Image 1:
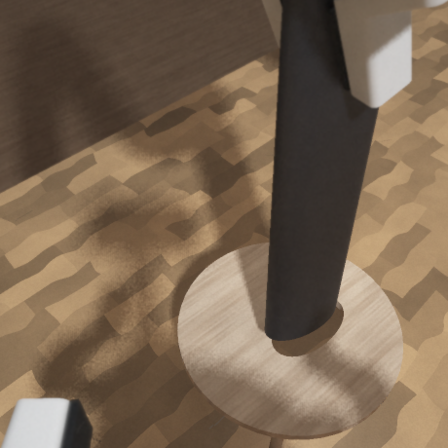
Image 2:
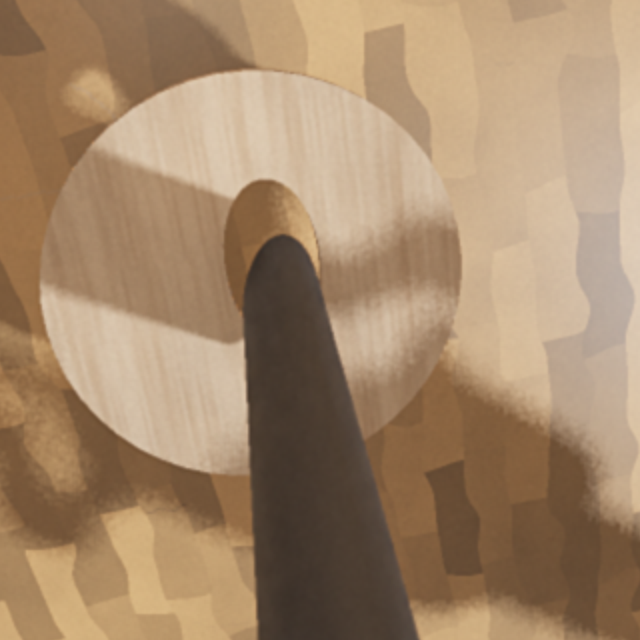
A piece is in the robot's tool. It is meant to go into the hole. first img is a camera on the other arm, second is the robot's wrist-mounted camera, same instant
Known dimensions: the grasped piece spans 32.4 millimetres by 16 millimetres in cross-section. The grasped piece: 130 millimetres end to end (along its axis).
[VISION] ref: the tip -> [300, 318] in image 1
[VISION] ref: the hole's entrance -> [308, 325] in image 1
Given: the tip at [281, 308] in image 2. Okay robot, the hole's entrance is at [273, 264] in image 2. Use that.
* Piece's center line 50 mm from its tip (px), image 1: [313, 226]
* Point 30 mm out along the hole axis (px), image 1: [319, 280]
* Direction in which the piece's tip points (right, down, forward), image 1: [0.02, 0.68, 0.73]
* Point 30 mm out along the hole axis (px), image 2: [290, 313]
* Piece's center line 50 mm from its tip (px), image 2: [298, 424]
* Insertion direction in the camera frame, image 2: [-0.07, -0.44, 0.90]
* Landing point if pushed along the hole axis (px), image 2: [275, 291]
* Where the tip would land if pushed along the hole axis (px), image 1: [297, 333]
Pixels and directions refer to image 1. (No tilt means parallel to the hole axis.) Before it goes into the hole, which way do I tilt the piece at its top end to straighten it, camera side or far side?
Camera side
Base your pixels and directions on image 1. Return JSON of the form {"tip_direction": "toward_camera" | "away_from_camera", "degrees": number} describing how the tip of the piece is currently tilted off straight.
{"tip_direction": "toward_camera", "degrees": 1.7}
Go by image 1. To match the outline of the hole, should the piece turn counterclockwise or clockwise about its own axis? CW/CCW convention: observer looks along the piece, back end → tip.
Counterclockwise
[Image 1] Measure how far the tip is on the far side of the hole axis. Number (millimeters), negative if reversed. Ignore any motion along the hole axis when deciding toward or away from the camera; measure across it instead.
-5
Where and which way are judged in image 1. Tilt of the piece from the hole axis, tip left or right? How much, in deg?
Right, 2.9°
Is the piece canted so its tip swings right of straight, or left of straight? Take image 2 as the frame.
Right
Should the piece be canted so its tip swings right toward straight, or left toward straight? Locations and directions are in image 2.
Left
